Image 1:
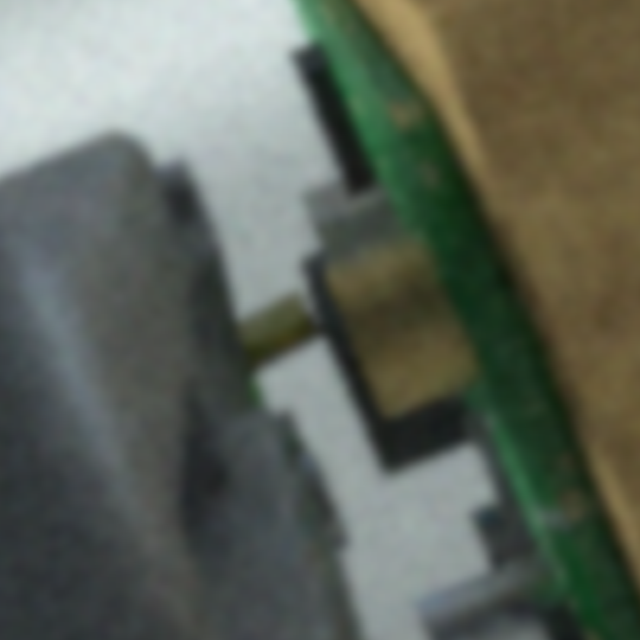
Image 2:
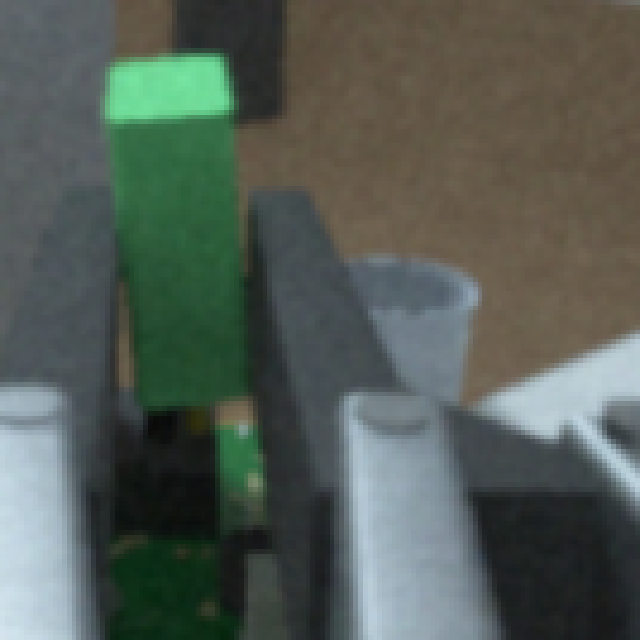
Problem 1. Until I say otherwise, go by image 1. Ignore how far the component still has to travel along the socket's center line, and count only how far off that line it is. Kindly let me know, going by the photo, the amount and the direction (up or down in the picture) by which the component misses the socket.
Up, 4.1 mm
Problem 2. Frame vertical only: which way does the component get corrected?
Toward the bottom
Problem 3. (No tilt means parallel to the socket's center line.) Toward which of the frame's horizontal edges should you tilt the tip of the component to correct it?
Toward the bottom edge
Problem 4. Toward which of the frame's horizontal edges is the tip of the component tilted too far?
Toward the top edge
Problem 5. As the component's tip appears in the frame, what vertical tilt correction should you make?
Tip tilted down
